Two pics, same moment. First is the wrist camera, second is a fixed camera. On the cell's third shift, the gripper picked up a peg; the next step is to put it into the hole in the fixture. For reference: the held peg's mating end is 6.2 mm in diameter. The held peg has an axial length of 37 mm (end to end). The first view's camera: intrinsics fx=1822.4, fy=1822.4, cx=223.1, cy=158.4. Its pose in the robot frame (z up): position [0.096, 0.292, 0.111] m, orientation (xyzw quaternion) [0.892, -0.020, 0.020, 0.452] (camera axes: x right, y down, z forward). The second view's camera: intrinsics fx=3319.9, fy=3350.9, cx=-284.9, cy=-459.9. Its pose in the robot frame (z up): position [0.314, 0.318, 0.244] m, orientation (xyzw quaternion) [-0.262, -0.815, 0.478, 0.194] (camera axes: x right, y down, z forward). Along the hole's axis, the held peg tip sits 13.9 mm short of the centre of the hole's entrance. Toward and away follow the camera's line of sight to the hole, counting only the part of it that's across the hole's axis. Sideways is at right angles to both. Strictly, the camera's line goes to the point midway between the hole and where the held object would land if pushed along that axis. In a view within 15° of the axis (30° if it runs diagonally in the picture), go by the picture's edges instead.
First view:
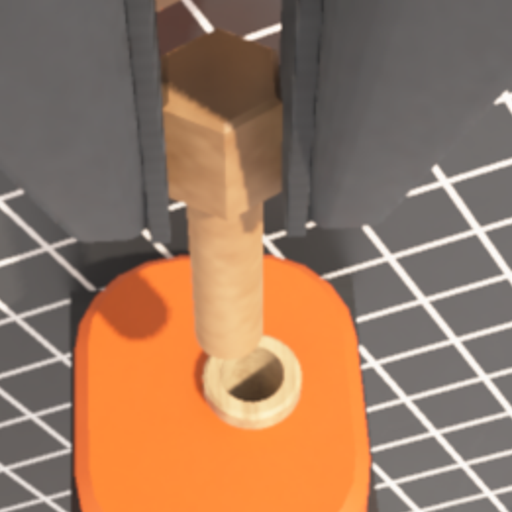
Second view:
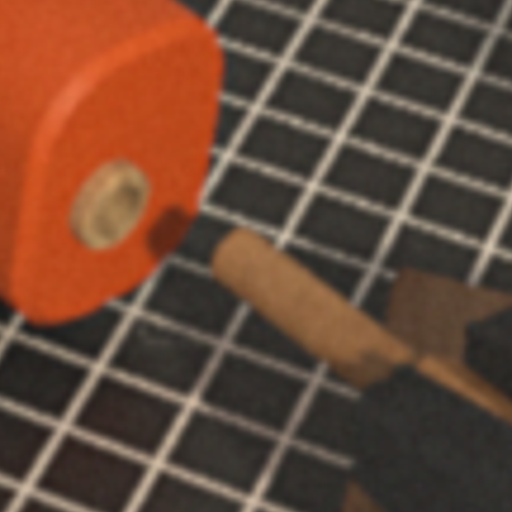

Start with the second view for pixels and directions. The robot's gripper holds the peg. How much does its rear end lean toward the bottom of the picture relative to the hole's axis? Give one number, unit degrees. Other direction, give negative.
0.0
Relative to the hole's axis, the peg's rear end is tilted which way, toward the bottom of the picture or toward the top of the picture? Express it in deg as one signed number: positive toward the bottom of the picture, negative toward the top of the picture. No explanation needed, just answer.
0.0
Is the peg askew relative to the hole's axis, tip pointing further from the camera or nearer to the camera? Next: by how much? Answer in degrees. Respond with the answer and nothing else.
0.0 deg
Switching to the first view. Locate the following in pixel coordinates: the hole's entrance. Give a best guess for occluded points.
[252, 373]
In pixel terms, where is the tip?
[228, 330]
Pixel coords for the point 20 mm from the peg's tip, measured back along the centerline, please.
[224, 203]
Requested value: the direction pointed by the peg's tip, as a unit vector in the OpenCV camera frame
[0.02, 0.59, 0.81]
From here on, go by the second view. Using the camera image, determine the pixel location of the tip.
[233, 253]
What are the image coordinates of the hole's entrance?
[118, 211]
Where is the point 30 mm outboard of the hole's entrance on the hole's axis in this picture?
[330, 377]
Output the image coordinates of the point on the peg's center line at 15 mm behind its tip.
[342, 337]
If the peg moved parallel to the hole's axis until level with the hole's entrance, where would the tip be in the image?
[137, 179]
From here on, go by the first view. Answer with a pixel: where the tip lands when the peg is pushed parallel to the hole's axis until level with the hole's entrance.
[231, 404]
